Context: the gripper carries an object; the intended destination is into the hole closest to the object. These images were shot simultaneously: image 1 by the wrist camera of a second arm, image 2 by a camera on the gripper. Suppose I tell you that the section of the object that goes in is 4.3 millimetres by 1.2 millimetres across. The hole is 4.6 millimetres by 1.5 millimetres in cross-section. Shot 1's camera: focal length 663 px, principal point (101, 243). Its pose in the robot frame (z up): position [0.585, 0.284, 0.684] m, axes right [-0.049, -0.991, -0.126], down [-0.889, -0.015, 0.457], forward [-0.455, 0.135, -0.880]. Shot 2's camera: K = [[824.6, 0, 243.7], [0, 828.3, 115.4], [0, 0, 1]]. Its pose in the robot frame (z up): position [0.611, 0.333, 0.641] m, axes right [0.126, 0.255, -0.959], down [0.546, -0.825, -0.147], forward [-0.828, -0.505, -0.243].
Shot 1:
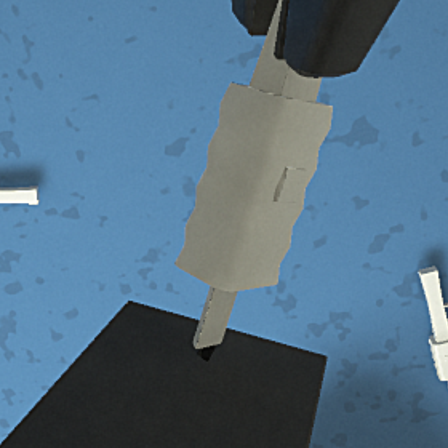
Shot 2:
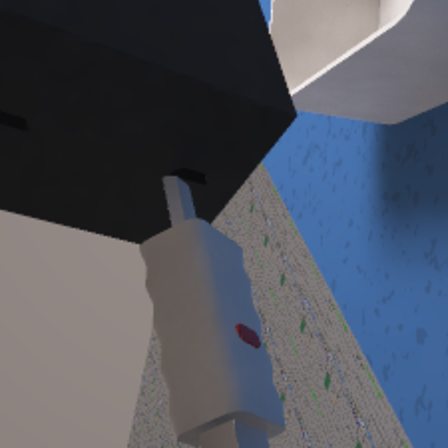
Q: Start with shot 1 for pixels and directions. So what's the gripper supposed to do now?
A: Swing the object's tail end 6° left and 6° towards the camera, pivoting on its tip. Turn it 27° counterclockwise, as seen from its tail end. Shift the object 1.9 mm away from the camera. Then slide it straight in.
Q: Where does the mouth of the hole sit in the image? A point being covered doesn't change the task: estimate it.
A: (206, 349)
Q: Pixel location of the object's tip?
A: (204, 343)
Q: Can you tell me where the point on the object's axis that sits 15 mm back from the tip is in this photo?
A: (246, 208)
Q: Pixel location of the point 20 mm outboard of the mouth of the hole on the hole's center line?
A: (239, 171)
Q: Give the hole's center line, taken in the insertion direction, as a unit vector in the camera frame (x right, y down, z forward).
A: [-0.09, 0.92, 0.39]
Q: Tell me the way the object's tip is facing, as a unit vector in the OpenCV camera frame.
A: [-0.23, 0.92, 0.31]
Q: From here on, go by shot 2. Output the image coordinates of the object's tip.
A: (177, 182)
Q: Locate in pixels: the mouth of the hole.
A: (191, 175)
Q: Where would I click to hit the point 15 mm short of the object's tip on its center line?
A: (206, 313)
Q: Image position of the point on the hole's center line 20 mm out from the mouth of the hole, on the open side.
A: (220, 337)
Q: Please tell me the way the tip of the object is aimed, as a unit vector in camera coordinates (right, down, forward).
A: [-0.23, -0.75, 0.62]
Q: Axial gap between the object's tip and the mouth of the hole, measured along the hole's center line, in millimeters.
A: 1.8 mm
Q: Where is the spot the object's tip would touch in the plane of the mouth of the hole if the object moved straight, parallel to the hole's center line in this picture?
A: (175, 170)
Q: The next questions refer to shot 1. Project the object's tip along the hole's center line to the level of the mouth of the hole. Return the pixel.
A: (202, 357)
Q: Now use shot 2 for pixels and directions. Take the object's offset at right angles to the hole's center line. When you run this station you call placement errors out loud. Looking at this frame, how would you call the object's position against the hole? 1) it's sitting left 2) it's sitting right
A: 1
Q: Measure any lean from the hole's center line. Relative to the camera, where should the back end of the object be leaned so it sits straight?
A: Toward the camera
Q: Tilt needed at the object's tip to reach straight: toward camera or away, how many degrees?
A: Away, 8°
